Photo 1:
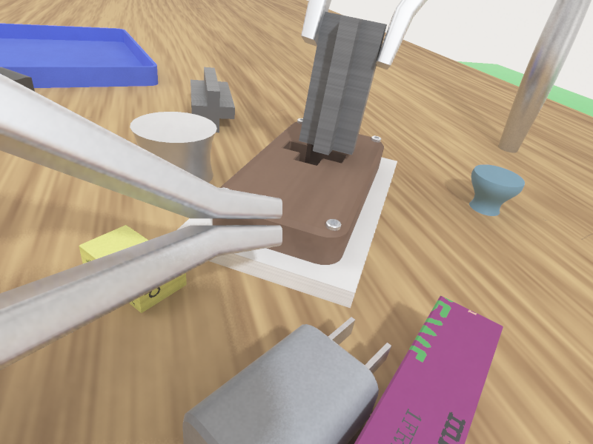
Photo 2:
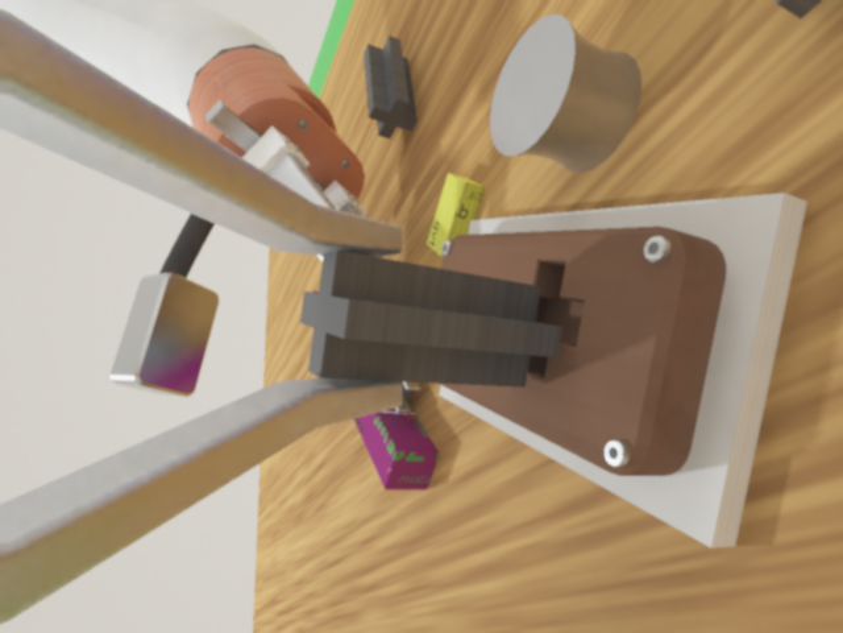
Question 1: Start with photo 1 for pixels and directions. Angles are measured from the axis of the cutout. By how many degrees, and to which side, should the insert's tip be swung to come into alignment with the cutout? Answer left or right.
2.5 degrees, right
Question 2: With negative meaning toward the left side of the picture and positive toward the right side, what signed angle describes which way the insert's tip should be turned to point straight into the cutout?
+2.5°
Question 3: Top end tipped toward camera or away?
away
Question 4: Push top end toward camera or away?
toward
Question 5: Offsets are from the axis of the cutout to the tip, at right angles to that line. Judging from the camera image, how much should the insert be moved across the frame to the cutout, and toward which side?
5.4 mm toward the left
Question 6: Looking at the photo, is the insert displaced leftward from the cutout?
No
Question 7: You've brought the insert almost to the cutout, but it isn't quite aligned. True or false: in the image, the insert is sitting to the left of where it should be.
False
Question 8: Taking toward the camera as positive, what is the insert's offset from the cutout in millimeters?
1.5 mm
